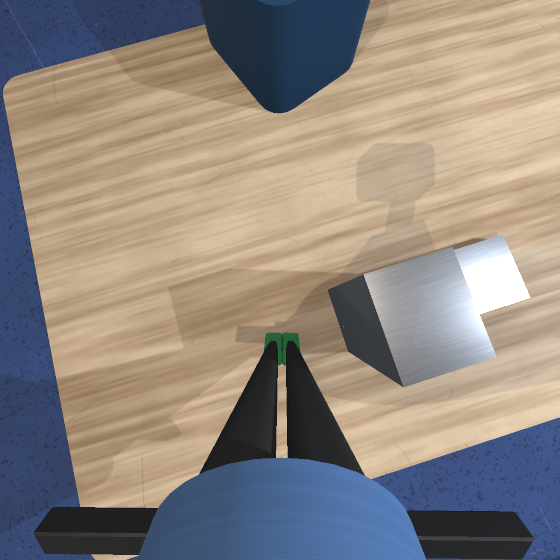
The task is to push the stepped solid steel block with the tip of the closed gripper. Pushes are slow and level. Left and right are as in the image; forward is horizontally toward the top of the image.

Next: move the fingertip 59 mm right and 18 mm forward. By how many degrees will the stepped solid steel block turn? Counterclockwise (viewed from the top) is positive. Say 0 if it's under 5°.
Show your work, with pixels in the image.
The push goes from [281, 339] to [378, 309].
In the image, it goes mostly right.
The center of mass is at [405, 305]. Projected to the push's height, it's at [390, 305].
The push's line passes through the center of mass.
Pushing right, through the center of mass, slides it with almost no turn.
Answer: 0

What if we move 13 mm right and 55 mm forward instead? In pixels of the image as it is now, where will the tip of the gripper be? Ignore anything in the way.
[301, 250]
